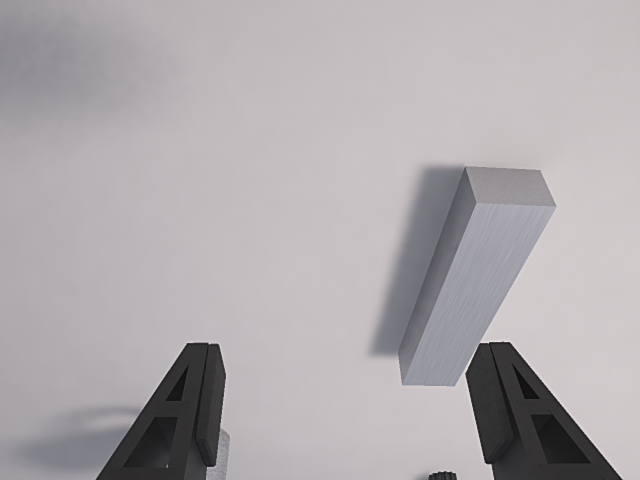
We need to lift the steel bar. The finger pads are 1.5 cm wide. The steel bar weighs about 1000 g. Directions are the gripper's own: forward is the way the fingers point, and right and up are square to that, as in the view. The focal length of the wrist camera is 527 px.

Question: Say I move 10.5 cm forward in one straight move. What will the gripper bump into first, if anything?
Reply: Nothing

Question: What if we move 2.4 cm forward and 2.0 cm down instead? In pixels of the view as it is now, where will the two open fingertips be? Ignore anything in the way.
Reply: (240, 322) and (440, 321)

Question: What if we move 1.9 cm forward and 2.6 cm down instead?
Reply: (240, 346) and (438, 345)

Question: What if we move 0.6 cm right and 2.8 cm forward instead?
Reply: (256, 268) and (472, 268)
